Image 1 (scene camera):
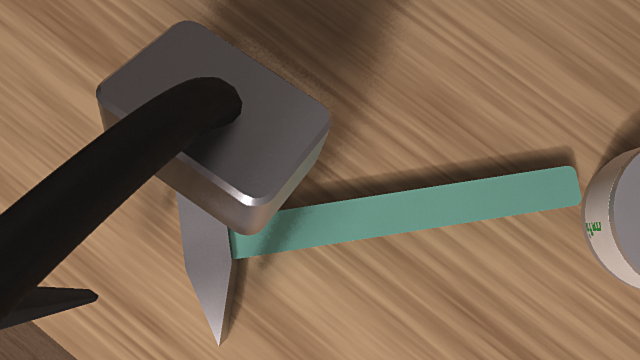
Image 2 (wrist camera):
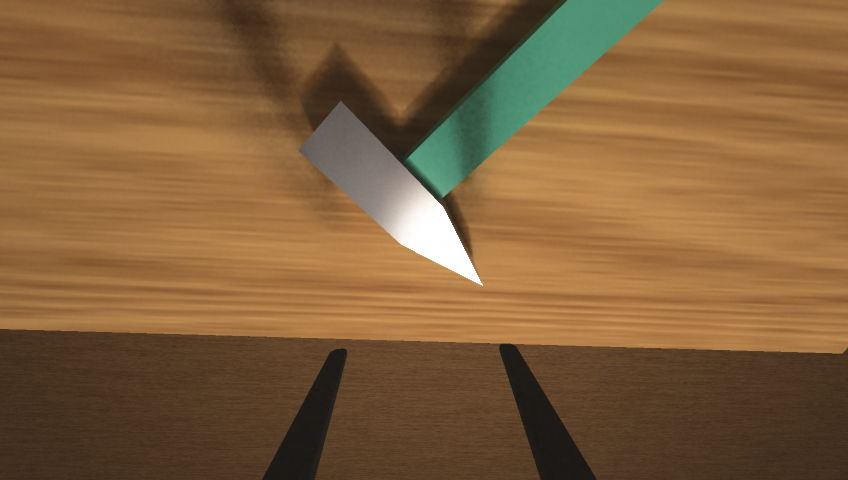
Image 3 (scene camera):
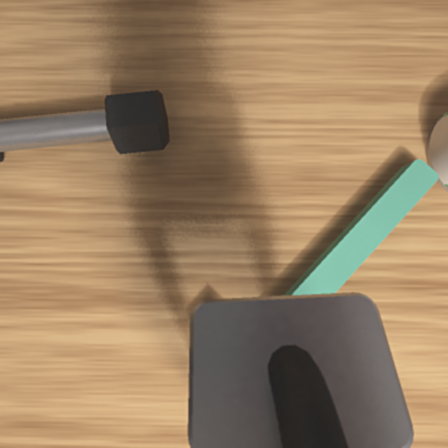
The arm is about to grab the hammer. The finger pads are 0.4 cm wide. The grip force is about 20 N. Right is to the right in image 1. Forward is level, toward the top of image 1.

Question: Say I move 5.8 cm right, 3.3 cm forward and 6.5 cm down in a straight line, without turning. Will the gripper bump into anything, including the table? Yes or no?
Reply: Yes
